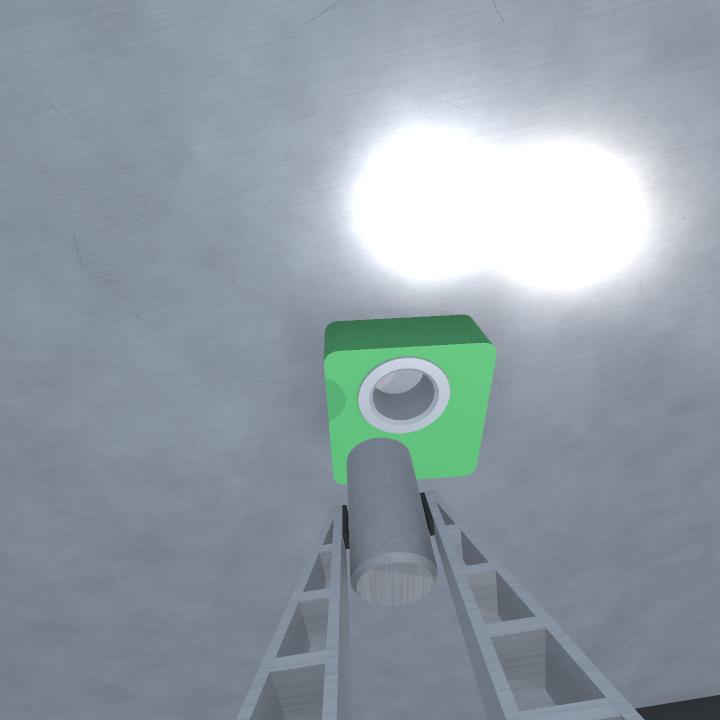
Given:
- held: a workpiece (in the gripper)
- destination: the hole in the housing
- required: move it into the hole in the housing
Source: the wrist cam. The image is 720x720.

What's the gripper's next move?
Shift the workpiece 19.0 mm right and 1.8 mm towards the camera. Then slide it straight in.
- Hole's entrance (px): (404, 398)
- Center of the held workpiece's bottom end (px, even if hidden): (378, 458)
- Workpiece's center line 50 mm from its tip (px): (392, 563)
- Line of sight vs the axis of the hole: 38°
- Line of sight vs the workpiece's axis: 45°
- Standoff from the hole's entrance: 38.2 mm
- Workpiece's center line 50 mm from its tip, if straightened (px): (394, 563)
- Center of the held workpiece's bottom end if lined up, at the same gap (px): (418, 447)
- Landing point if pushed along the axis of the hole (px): (370, 408)
